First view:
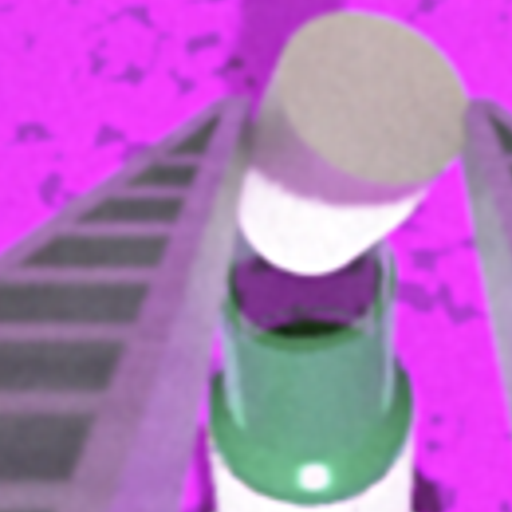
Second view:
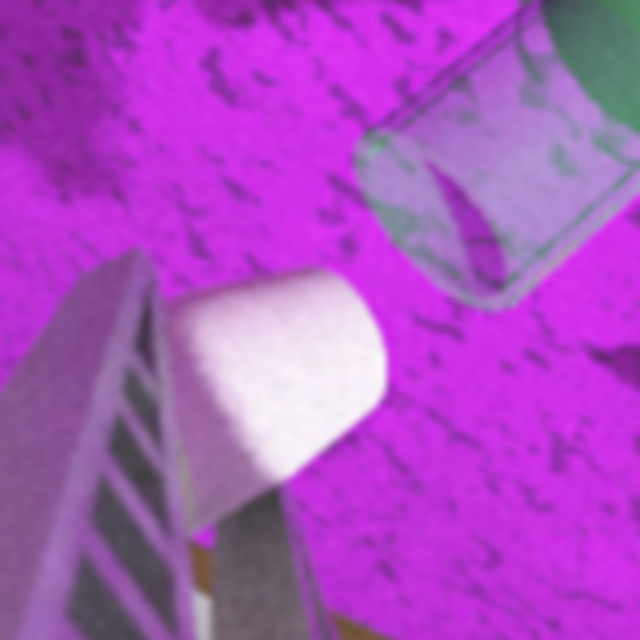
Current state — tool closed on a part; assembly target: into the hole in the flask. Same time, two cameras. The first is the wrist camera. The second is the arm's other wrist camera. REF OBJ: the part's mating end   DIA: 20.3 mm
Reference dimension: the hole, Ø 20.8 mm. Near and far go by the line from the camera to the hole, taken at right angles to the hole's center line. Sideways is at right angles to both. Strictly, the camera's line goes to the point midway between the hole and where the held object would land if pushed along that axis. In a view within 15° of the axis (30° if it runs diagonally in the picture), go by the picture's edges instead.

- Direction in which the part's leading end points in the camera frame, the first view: [-0.33, 0.59, 0.73]
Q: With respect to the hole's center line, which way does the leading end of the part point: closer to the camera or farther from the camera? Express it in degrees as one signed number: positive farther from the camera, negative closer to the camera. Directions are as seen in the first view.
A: +9
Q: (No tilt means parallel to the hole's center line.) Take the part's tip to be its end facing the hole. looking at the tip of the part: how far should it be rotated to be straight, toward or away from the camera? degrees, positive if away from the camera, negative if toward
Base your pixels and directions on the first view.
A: -9°
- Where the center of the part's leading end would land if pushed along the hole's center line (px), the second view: (460, 226)
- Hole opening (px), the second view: (433, 221)
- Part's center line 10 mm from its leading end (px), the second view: (253, 375)
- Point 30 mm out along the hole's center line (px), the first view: (298, 120)
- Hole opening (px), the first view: (305, 271)
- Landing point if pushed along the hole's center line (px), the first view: (306, 302)
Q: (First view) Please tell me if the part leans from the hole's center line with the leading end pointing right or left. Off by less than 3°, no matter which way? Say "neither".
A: Left
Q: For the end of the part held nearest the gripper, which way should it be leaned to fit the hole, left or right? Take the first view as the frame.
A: left
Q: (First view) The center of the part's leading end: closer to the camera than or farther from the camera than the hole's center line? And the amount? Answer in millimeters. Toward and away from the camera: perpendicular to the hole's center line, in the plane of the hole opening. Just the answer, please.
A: 4.9 mm closer
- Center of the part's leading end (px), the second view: (329, 339)
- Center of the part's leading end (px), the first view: (302, 209)
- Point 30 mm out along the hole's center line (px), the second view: (230, 395)
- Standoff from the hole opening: 19.4 mm
